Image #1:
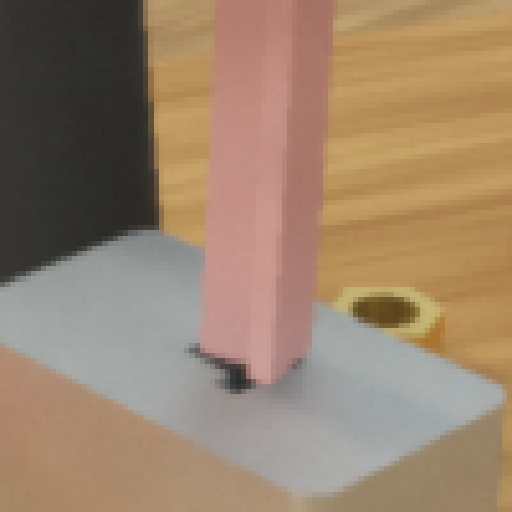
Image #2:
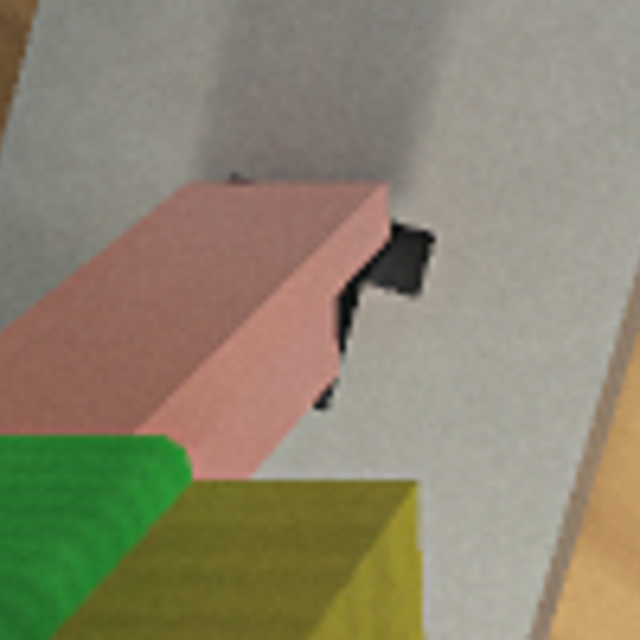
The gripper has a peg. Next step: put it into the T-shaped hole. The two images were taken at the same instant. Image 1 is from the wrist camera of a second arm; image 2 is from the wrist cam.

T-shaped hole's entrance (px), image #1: [235, 360]
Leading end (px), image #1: [249, 359]
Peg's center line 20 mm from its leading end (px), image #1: [259, 179]
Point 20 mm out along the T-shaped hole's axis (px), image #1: [239, 183]
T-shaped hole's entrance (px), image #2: [306, 302]
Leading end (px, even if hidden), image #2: [295, 274]
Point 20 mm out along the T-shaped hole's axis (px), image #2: [198, 439]
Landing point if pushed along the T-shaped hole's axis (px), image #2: [297, 272]
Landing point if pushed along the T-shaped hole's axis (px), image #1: [249, 362]
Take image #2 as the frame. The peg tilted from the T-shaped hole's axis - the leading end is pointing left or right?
Right
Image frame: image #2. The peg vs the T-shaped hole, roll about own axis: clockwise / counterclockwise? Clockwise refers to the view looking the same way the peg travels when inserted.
Counterclockwise
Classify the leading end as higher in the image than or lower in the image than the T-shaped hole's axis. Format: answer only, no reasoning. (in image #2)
Higher
